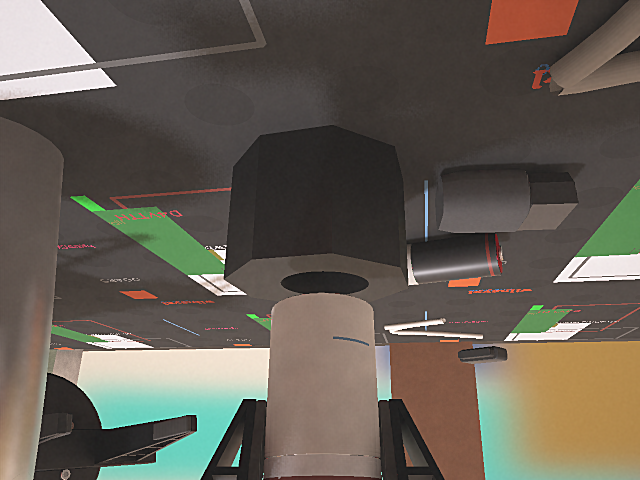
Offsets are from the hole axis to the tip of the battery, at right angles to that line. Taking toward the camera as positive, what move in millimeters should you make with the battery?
-19 mm
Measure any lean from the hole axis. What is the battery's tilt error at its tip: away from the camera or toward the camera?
The tip is off by 8° away from the camera.
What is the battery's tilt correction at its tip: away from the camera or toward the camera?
The tip needs 8° toward the camera.
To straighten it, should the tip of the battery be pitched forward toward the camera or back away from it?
The tip should be pitched forward toward the camera.
